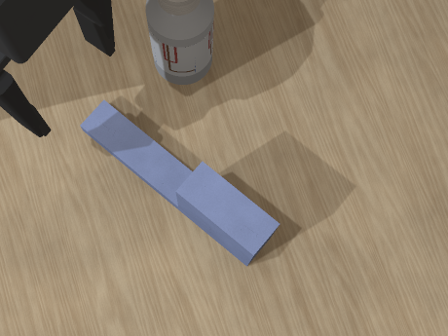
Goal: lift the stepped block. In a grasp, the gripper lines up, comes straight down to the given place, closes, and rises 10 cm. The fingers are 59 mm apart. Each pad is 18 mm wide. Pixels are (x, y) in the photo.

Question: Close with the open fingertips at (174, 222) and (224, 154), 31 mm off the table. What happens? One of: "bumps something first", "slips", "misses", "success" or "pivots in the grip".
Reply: success
